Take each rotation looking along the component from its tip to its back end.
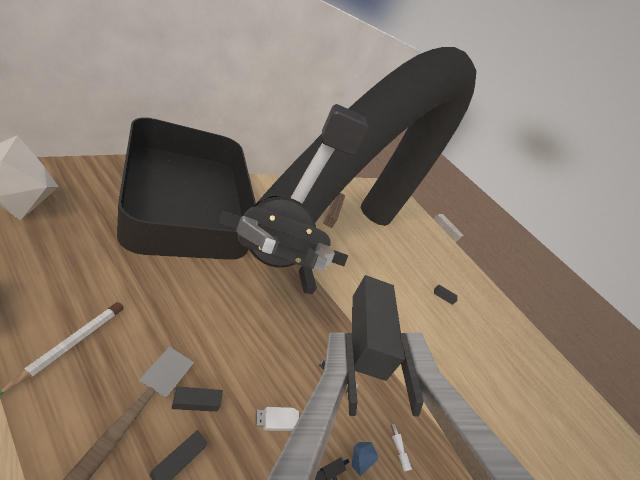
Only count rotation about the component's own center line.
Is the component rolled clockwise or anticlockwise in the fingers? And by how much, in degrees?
Anticlockwise, 21°
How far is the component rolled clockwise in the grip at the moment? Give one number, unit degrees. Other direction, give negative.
-21
